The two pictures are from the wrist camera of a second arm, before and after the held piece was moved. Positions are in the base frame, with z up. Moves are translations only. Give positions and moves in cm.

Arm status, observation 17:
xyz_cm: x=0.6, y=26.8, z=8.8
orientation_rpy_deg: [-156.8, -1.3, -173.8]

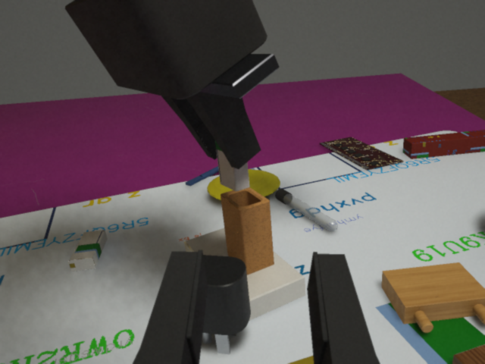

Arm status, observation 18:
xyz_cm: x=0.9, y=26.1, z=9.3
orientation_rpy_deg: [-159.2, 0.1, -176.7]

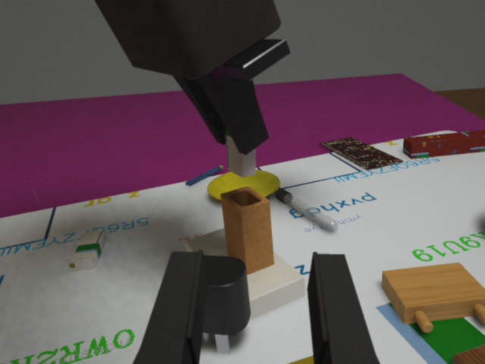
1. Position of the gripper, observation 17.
x=0.6, y=26.8, z=8.8
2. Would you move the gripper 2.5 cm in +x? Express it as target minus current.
x=2.5, y=0.0, z=0.0
